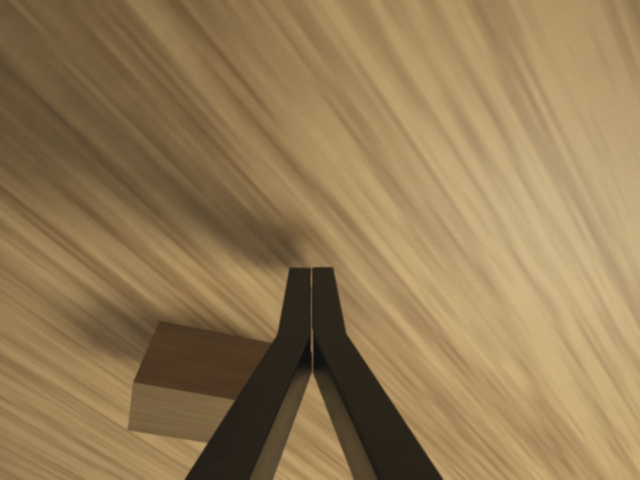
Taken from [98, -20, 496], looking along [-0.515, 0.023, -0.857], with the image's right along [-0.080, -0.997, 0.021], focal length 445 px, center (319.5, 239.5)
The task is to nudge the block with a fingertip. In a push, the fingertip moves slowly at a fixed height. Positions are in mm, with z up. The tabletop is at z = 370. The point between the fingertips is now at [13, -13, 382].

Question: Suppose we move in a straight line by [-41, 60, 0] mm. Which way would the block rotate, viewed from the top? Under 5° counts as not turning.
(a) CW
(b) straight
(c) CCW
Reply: c

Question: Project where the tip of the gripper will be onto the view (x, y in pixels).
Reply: [158, 388]

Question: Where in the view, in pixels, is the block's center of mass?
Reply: [210, 385]
